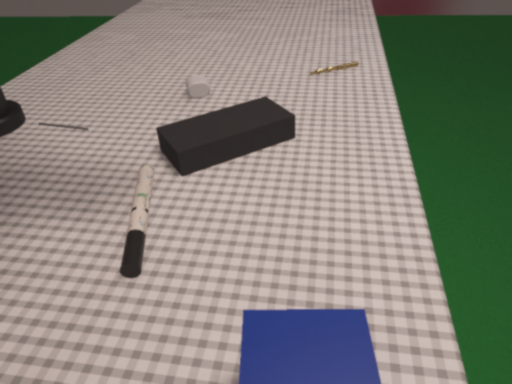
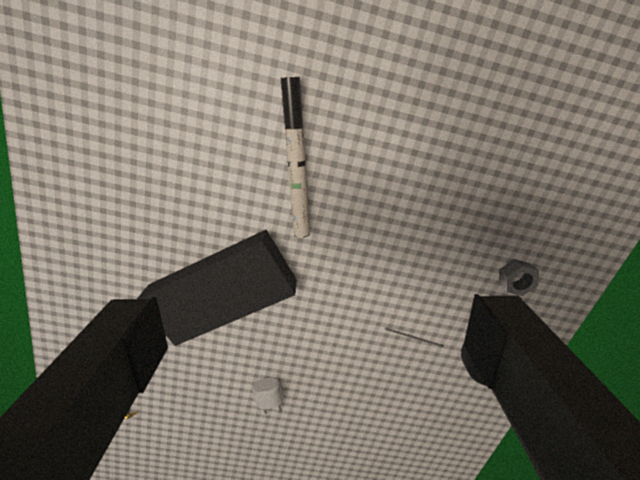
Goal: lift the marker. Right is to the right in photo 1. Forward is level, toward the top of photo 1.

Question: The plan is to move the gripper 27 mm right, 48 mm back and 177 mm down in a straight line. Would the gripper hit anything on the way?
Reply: No.
